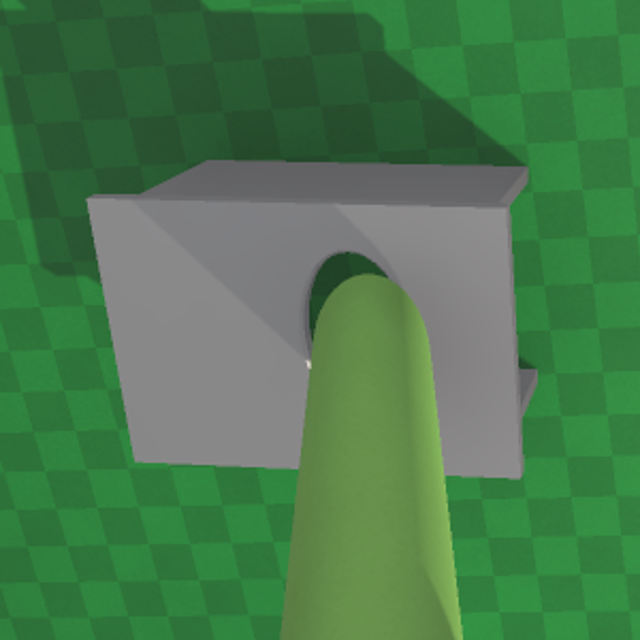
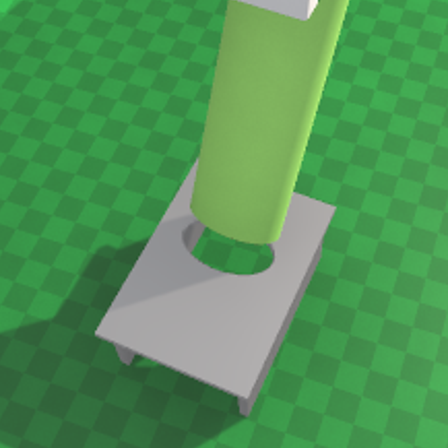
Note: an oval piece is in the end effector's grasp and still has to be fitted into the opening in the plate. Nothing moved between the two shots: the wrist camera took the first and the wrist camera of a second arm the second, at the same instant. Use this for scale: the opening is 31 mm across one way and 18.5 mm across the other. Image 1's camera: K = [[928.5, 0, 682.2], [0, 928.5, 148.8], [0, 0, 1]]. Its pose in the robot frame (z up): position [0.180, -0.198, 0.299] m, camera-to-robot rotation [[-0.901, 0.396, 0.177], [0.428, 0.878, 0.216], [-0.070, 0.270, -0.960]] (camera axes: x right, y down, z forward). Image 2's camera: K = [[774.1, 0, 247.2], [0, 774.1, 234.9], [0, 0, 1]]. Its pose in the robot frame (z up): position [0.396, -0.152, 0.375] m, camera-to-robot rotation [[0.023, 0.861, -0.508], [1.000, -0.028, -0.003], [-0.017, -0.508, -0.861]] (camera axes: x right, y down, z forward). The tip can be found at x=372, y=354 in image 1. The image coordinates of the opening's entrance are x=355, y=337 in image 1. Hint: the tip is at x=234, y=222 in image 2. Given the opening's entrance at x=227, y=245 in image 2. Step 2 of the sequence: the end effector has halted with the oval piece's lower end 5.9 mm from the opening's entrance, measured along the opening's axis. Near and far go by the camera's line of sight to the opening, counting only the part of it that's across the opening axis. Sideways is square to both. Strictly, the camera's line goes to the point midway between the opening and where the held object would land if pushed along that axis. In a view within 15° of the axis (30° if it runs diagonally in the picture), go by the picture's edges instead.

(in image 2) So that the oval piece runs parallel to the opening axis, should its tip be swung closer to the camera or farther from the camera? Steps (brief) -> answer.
Tip at x=234, y=222
50 mm back along its center line: x=266, y=87
If it were straight, that would be at x=228, y=123
The difference has a component of 42.4 px farther from the camera
At about 2.87 px/mm, that's 42.4 / 2.87 = 14.8 mm
Its rear end leans asin(14.8 / 50) = 17° that way, so its tip points closer to the camera
Answer: farther
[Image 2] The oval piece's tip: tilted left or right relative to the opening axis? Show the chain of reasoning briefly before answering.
Tip at x=234, y=222
50 mm back along its center line: x=266, y=87
If it were straight, that would be at x=228, y=123
The difference has a component of 42.2 px right
At about 3.69 px/mm, that's 42.2 / 3.69 = 11.4 mm
Its rear end leans asin(11.4 / 50) = 13° that way, so its tip points left
Answer: left
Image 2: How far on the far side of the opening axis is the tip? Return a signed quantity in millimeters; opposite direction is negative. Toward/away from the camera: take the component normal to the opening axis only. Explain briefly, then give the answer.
Image 2: tip at x=234, y=222, opening at x=227, y=245
Image 1: tip at x=372, y=354, opening at x=355, y=337
Let g be the gap along the axis, d the offset away from image 2's camera, and s the offset to the right in image 2
s ≈ 2.5 mm
In image 2 it looks 7.0 mm out along the axis: 0.5 g + 0.87 d - 0.01 s = 7.0
In image 1 it looks 0.4 mm out along the axis: 0.58 g - 0.77 d + 0.28 s = 0.4
Solving: g = 5.8 mm, d = 4.7 mm
Answer: 4.7
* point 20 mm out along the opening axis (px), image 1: x=301, y=398
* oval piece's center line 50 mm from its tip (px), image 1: x=373, y=574
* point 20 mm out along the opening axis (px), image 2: x=225, y=212
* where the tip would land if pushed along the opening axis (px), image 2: x=234, y=231
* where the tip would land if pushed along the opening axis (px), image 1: x=386, y=338
